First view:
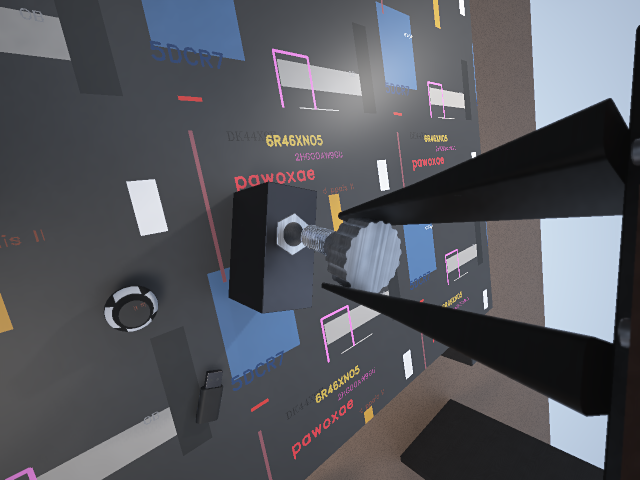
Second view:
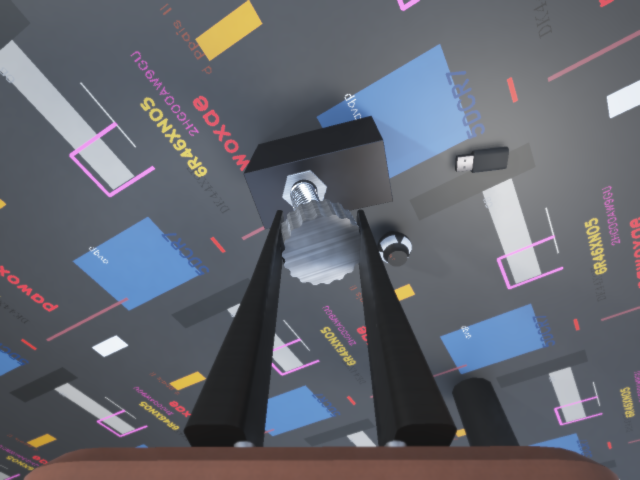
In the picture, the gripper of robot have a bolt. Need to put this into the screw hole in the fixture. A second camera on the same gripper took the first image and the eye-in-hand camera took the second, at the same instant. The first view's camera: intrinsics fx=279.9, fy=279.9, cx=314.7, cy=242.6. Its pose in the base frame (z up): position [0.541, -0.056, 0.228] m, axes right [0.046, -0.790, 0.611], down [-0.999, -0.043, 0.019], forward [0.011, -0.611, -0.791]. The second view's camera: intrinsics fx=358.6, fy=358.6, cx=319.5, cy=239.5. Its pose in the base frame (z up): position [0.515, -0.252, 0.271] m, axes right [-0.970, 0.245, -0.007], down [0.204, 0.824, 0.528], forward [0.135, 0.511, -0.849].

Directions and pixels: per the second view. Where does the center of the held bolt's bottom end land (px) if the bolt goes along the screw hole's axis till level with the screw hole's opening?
[303, 185]

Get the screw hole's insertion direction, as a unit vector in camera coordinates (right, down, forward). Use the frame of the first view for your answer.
[-0.61, -0.02, 0.79]

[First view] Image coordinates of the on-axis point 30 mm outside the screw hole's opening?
[320, 233]

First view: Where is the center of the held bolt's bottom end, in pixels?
[310, 235]

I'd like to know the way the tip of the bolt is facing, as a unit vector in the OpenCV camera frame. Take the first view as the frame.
[-0.54, -0.21, 0.82]

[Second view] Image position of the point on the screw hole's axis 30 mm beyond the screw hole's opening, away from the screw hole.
[302, 214]

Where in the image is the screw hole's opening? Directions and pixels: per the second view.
[304, 192]

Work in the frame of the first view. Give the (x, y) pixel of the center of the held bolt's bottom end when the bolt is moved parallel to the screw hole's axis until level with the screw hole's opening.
[299, 235]

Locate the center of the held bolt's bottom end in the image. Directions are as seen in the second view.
[302, 193]

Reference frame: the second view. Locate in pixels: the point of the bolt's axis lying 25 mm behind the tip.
[310, 213]

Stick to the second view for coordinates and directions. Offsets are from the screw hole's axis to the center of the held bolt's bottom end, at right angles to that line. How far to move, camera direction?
4.7 mm away from the camera.

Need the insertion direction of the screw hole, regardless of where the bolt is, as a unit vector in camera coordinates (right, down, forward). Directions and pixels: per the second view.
[0.01, -0.53, 0.85]

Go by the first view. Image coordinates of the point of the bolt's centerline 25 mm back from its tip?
[331, 243]

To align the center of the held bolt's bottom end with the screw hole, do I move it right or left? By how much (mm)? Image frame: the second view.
0.8 mm right

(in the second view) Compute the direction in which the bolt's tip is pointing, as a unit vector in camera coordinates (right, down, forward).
[-0.20, -0.53, 0.82]

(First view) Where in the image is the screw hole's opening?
[293, 234]

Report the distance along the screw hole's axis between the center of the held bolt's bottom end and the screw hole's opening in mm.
13.0 mm

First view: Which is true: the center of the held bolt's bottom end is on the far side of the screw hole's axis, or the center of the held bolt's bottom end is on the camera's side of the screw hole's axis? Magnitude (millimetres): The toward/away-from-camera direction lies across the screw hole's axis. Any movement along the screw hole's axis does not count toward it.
4.6 mm to the far side
